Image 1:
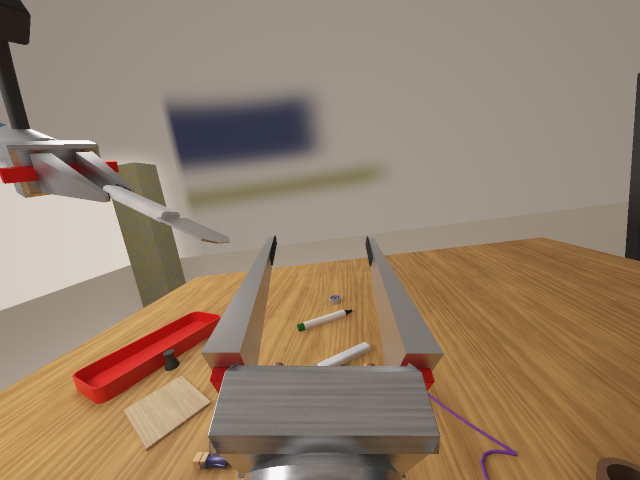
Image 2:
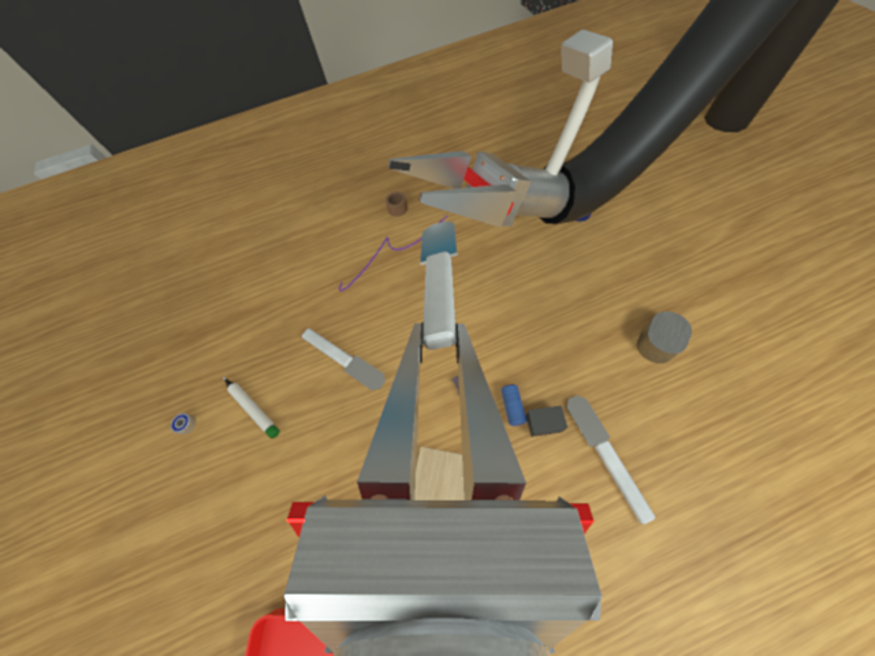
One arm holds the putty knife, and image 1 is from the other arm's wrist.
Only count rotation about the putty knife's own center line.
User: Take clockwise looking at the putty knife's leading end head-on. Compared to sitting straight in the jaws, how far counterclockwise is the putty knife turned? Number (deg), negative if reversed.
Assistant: -18
